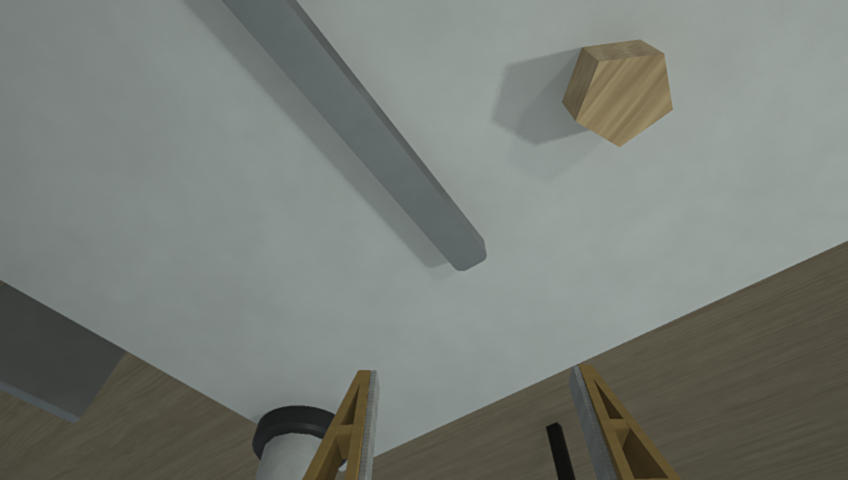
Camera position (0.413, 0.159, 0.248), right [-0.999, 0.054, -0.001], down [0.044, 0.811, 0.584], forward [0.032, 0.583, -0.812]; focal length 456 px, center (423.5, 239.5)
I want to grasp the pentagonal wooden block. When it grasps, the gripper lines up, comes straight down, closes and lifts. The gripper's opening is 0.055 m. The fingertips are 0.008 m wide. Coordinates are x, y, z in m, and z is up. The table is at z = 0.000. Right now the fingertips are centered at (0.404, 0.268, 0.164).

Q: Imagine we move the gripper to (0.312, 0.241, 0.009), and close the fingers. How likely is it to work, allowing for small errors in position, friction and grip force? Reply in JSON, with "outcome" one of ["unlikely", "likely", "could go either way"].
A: {"outcome": "could go either way"}

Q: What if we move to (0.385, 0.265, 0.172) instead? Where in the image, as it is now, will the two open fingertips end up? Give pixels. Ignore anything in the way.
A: (444, 392) and (649, 388)

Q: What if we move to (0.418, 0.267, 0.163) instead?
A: (329, 374) and (519, 370)

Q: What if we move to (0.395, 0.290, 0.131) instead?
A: (416, 341) and (564, 338)

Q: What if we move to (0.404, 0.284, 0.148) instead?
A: (387, 367) and (551, 363)

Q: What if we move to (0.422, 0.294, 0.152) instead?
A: (338, 398) and (497, 395)

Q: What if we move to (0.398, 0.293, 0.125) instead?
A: (410, 334) and (552, 331)

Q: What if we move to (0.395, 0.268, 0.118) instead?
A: (414, 275) and (563, 270)
